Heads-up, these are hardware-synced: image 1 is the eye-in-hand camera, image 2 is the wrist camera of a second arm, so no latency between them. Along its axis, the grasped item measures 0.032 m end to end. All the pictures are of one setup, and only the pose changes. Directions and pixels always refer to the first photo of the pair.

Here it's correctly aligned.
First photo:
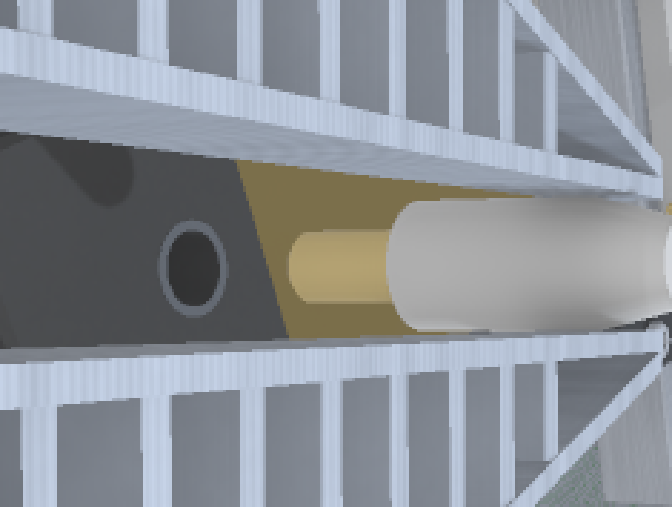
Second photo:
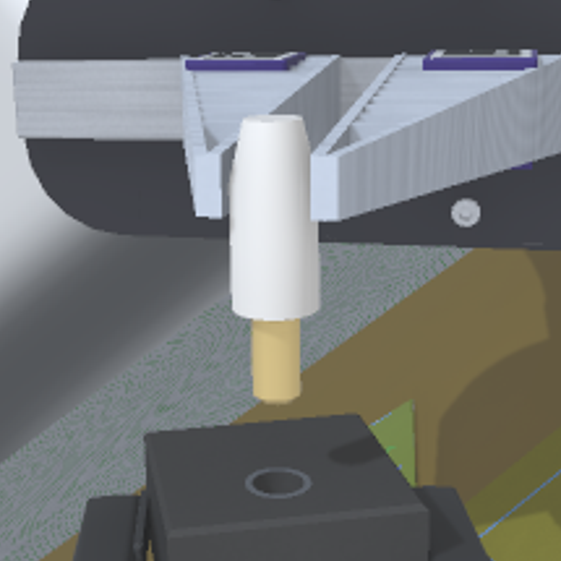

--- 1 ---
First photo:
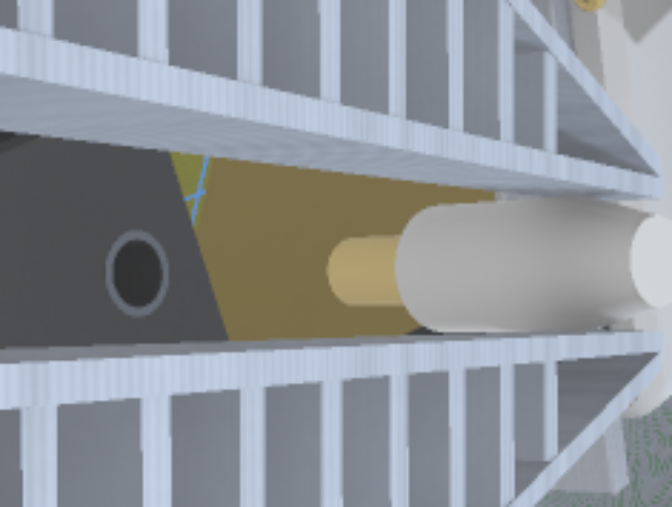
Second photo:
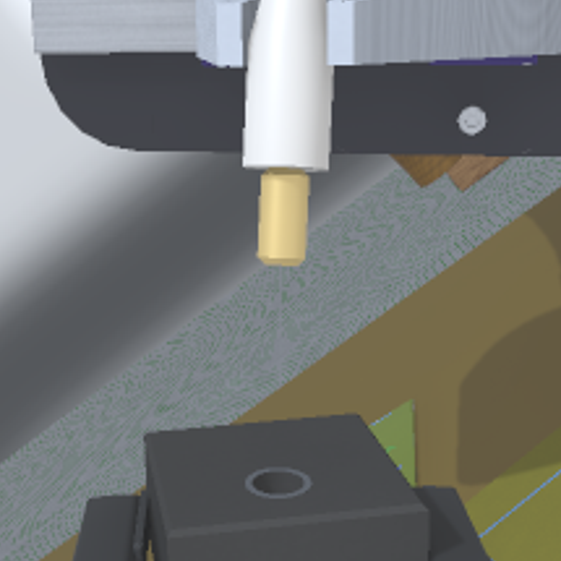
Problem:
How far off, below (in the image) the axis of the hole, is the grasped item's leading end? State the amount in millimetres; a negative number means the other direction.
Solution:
0.0
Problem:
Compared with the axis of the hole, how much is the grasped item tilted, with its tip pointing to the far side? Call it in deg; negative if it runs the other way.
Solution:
14
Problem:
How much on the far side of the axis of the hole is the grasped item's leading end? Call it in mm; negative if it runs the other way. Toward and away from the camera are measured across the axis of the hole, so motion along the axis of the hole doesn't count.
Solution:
-3.8
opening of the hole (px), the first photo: (137, 273)

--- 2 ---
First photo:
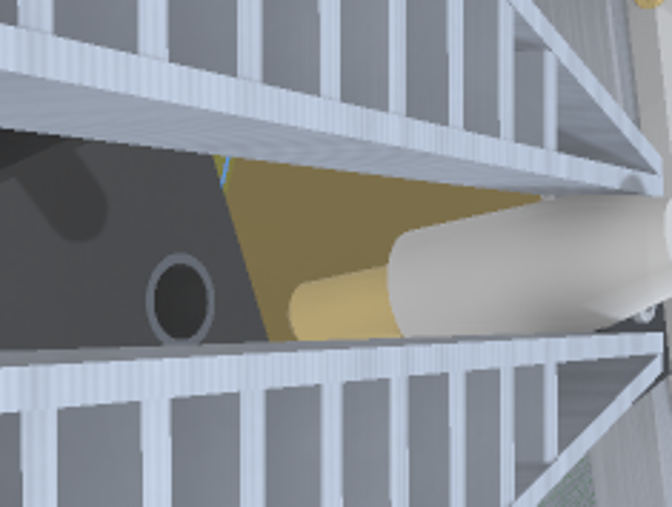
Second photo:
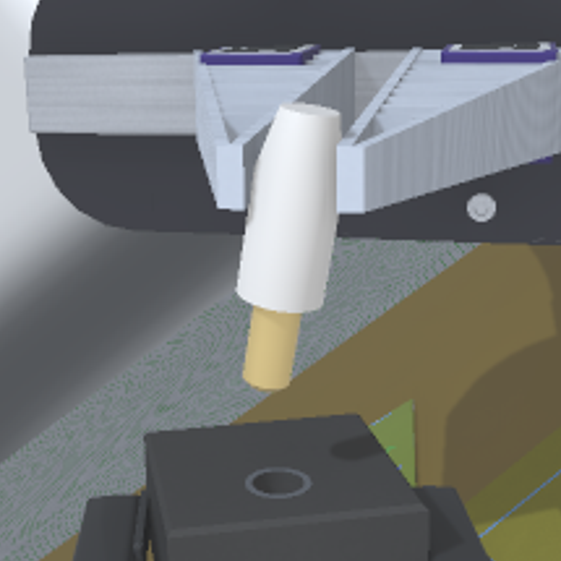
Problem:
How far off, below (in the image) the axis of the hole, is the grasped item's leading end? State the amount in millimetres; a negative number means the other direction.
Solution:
1.4
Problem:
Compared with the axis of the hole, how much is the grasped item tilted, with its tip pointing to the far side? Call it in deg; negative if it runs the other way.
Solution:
-1
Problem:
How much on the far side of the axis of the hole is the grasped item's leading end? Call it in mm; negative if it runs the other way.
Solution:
-0.2
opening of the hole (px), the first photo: (181, 301)

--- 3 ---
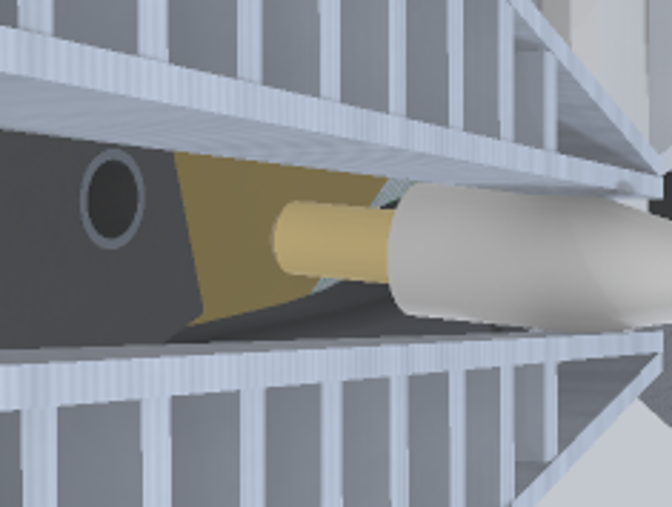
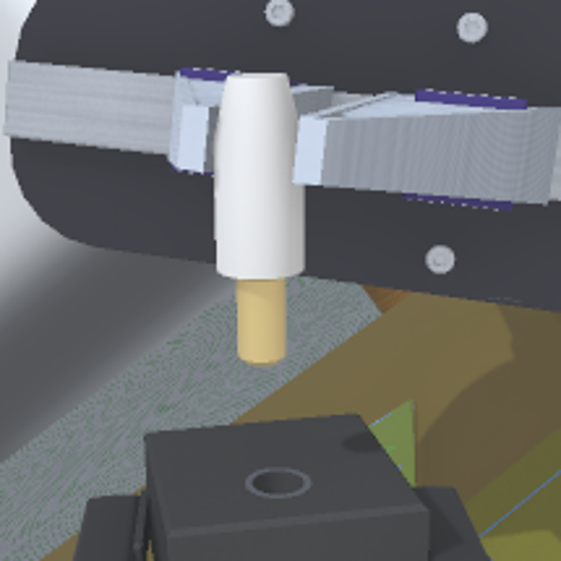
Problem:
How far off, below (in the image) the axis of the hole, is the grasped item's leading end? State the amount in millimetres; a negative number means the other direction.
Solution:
1.6
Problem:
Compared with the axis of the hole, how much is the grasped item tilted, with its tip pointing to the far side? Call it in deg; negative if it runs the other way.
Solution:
0
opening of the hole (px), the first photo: (112, 199)

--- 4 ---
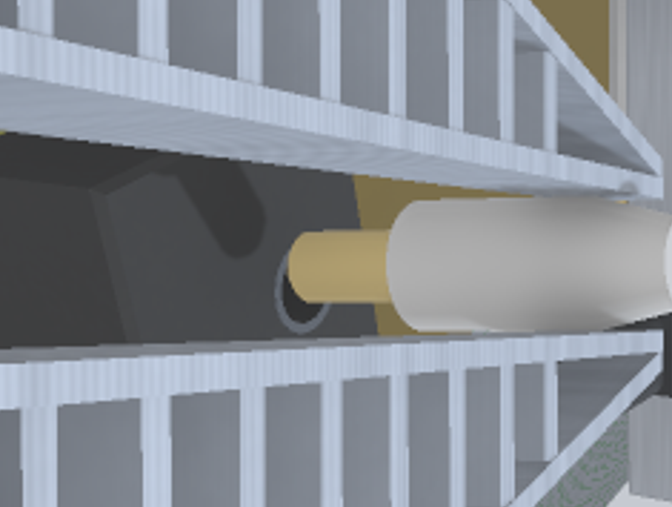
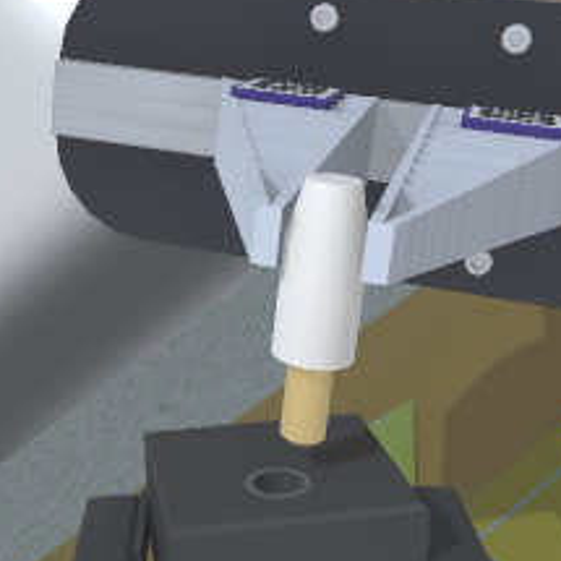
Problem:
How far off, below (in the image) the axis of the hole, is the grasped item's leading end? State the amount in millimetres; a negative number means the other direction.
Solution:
-1.4
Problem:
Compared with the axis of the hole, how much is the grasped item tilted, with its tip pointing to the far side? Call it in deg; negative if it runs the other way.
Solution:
1
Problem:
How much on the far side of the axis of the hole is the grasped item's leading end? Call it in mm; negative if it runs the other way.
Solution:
-5.3
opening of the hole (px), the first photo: (305, 286)

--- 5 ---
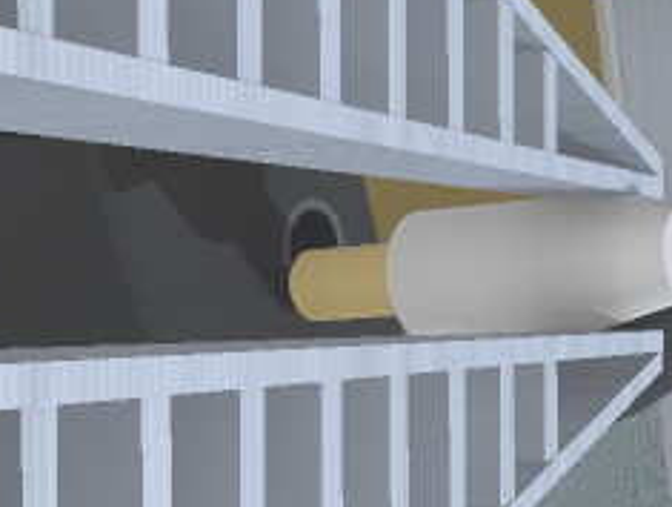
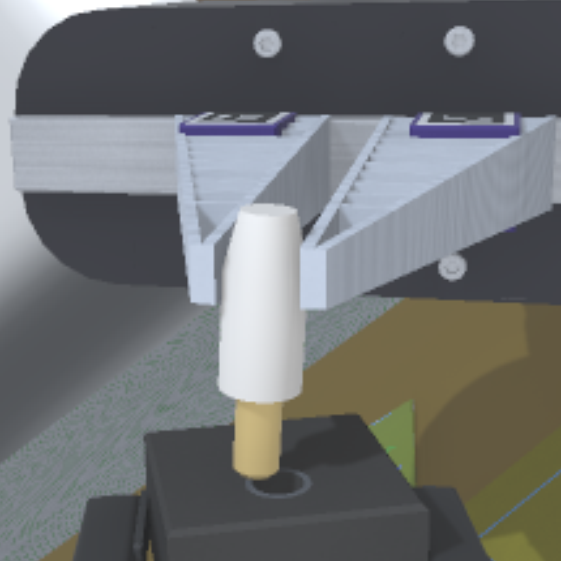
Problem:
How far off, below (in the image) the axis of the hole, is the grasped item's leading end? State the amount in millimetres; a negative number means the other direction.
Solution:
3.0
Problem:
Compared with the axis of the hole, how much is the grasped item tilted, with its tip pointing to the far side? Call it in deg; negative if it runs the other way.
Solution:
1
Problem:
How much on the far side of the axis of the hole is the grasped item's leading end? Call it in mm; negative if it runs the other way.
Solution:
-1.7
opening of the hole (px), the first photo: (314, 247)
